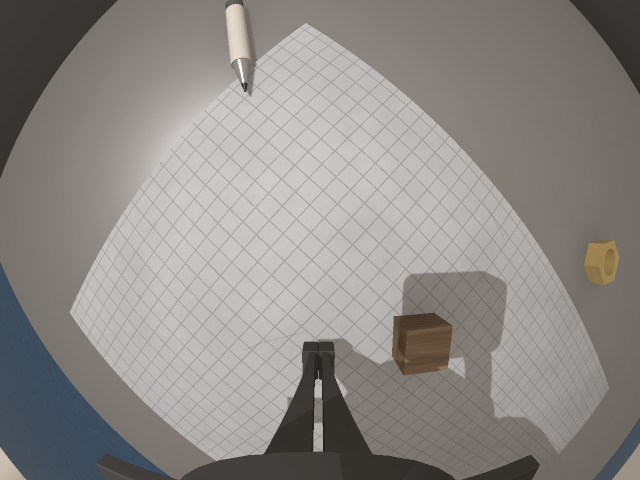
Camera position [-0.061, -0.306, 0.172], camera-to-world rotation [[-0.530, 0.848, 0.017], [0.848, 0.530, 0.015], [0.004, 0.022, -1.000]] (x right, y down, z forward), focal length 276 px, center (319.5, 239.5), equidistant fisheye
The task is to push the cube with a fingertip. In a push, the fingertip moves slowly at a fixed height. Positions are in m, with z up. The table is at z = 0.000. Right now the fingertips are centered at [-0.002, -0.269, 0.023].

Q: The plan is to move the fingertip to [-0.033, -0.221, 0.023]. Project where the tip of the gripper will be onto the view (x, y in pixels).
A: [412, 349]

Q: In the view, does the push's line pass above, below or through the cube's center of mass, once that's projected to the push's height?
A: Through it

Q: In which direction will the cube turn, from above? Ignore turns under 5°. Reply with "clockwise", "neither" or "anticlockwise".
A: neither
